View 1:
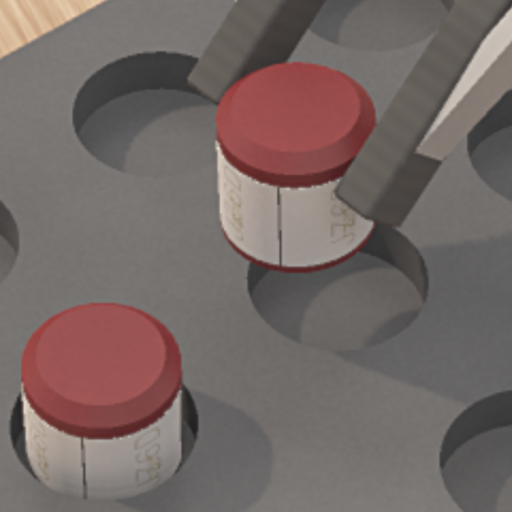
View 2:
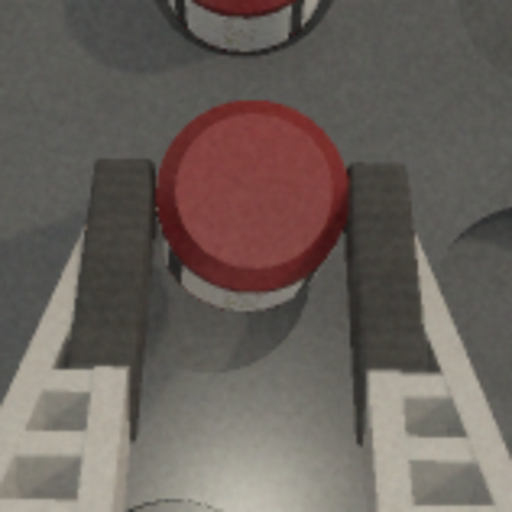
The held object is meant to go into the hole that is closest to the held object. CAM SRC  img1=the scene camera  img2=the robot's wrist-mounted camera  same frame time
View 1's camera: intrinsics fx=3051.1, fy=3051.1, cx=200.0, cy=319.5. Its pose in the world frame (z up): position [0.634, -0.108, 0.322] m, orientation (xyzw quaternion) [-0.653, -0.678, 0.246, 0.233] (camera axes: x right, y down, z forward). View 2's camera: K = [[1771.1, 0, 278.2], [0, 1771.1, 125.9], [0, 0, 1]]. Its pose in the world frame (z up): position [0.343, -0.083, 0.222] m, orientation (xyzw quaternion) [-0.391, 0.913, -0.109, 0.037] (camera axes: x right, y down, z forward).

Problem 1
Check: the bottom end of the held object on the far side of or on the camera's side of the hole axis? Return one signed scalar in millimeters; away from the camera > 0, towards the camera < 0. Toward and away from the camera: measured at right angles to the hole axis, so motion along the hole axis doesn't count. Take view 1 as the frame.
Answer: 0
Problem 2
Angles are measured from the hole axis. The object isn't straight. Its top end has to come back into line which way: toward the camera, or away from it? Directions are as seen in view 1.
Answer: toward
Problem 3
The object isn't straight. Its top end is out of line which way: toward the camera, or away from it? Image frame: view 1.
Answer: away
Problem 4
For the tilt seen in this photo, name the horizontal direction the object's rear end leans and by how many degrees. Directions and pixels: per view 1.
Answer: Left, 2°
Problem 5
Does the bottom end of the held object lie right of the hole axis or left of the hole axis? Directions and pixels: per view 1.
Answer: Left
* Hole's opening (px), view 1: (337, 280)
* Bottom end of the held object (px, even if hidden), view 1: (298, 227)
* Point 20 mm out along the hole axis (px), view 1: (342, 179)
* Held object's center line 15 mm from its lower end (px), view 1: (296, 145)
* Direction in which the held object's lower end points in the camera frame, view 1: [0.04, 0.67, 0.74]
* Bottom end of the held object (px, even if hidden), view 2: (243, 226)
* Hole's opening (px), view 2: (209, 272)
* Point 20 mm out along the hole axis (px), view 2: (206, 244)
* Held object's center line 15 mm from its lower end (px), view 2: (250, 202)
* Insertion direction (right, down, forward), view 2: [-0.02, 0.23, 0.97]
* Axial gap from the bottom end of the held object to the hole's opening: 10 mm
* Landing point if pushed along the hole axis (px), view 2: (243, 241)
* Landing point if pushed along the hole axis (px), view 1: (296, 278)
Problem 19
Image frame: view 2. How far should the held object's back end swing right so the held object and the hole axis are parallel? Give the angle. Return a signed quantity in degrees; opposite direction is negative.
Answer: -3
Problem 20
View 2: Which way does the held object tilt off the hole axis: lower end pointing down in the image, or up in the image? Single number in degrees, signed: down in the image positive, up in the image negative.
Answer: 0
